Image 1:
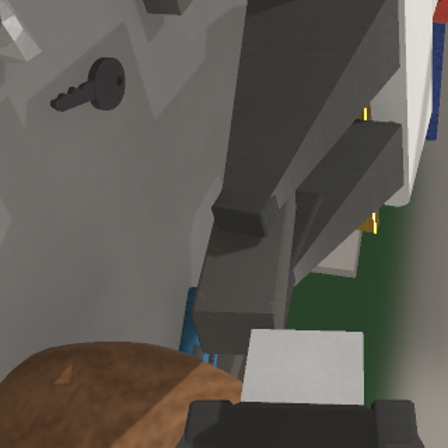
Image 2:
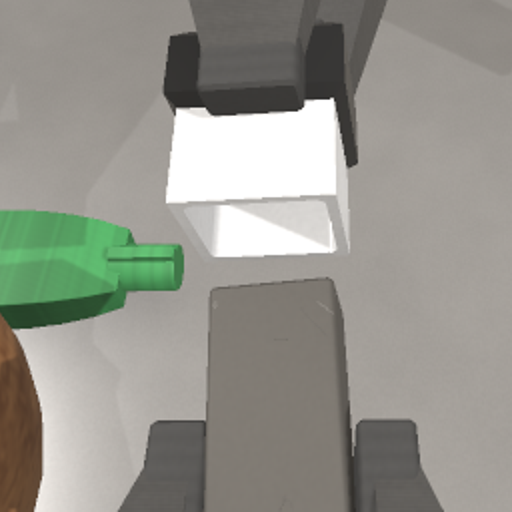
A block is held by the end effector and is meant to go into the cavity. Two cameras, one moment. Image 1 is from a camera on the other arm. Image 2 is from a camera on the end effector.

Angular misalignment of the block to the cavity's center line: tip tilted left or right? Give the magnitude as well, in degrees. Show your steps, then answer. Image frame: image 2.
Tip at [279, 300]
20 mm back along its center line: [283, 470]
If it were straight, that would be at [276, 471]
The difference has a component of 7.9 px right
At about 8.47 px/mm, that's 7.9 / 8.47 = 0.9 mm
Its rear end leans asin(0.9 / 20) = 3° that way, so its tip points left
=> left, 3°
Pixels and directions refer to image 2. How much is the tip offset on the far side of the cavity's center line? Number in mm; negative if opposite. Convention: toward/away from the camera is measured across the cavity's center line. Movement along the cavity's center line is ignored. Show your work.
Image 2: tip at [279, 300], cavity at [264, 231]
Image 1: tip at [237, 336], cavity at [308, 359]
Let g be the gap along the axis, d the offset away from image 2's camera, and s the offset to the right in image 2
s ≈ 2.2 mm
In image 2 it looks 9.0 mm out along the axis: 0.93 g + 0.37 d = 9.0
In image 1 it looks -13.9 mm across the axis (right is positive): -0.98 d - 0.22 s = -13.9
Solving: g = 4.2 mm, d = 13.7 mm
=> 13.7
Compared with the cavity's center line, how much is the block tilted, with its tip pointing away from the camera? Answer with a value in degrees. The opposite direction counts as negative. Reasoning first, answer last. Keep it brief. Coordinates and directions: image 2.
If it were straight, the block would be seen about 73° from end-on
It's seen about 72° from end-on
Its rear end leans 73 - 72 = 1° toward the camera, so its tip points away from the camera
=> 1
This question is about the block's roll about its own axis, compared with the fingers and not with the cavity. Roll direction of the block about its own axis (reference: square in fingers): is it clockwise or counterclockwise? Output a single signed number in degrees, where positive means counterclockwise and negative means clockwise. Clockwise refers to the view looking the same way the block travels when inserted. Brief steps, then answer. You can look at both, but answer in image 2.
Across its tip, its midline runs from [224, 305] to [335, 295]
Square in the fingers, that would run from [223, 303] to [335, 297]
So it's rolled about 6° counterclockwise
=> 6
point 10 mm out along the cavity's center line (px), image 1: [311, 311]
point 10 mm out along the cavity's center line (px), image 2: [261, 314]
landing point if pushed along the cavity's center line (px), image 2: [280, 269]
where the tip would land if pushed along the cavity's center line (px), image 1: [233, 357]
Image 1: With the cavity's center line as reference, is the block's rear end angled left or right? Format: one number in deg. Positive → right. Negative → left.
0
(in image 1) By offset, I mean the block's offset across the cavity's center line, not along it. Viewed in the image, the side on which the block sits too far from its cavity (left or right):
Left
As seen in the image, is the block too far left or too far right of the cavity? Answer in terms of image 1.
Too far left
